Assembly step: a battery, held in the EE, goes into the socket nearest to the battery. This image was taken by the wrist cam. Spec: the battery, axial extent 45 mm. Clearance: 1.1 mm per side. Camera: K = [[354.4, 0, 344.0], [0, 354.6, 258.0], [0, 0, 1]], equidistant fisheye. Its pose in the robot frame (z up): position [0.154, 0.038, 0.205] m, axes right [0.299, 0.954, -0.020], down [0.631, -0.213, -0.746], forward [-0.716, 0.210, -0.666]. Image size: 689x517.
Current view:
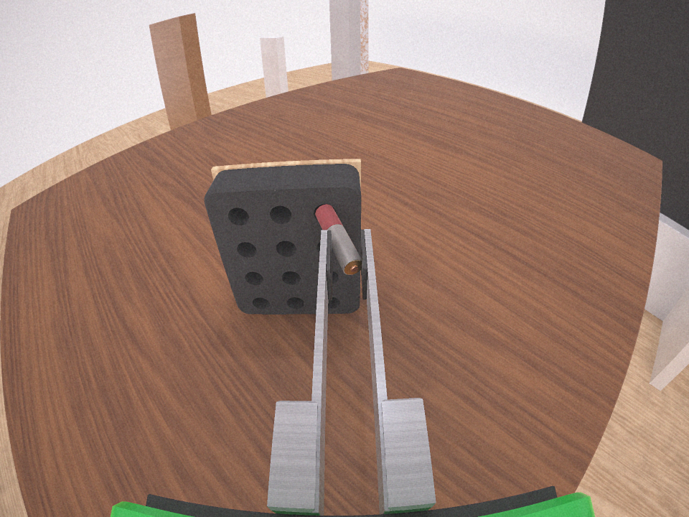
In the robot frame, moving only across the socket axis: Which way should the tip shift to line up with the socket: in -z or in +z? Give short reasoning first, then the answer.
Move right ≈ 0.4 mm, along [0.29, 0.95, -0.10]
Move away from the camera ≈ 3.4 mm, along [-0.03, -0.10, -0.99]
z: 0.4 × -0.1 + 3.4 × -0.99 = -3.4 mm
Answer: -z
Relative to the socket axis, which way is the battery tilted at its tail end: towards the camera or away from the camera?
Away
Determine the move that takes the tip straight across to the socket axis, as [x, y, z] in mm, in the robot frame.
[0.0, 0.1, -3.4]
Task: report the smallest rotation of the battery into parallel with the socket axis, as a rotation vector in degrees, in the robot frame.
[-2, -5, -20]
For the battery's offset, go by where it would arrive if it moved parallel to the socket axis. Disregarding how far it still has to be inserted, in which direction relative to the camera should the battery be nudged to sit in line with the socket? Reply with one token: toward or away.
away
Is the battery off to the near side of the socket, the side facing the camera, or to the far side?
near
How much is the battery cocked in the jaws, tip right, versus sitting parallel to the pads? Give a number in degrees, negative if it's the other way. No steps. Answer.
-20
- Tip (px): (324, 211)
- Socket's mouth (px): (324, 213)
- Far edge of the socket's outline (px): (324, 222)
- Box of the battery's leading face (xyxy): [315, 204, 332, 218]
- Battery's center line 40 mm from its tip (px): (350, 261)
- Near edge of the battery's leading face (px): (324, 204)
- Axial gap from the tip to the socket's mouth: 3.0 mm
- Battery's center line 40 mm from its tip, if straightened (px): (321, 260)
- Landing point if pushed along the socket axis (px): (324, 208)
